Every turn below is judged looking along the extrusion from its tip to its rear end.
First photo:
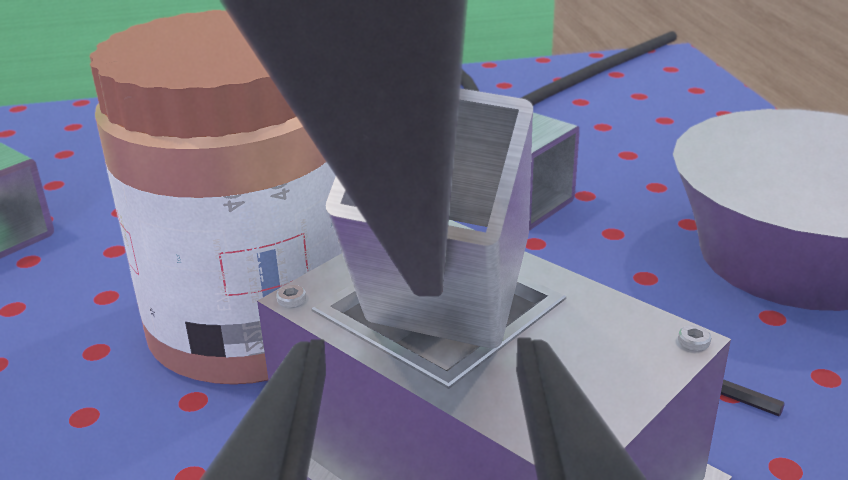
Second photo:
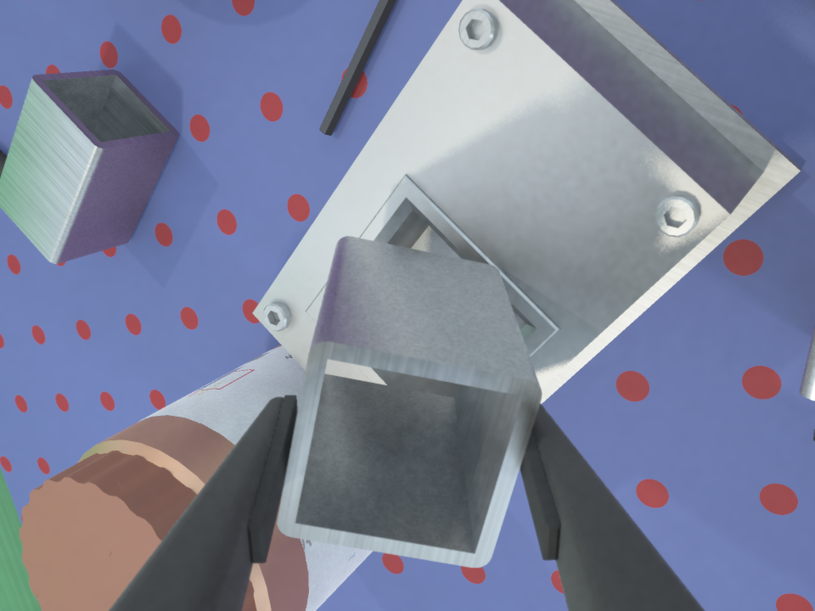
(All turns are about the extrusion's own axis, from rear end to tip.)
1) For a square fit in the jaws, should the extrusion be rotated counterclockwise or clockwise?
Clockwise

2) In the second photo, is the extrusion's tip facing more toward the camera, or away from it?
Away
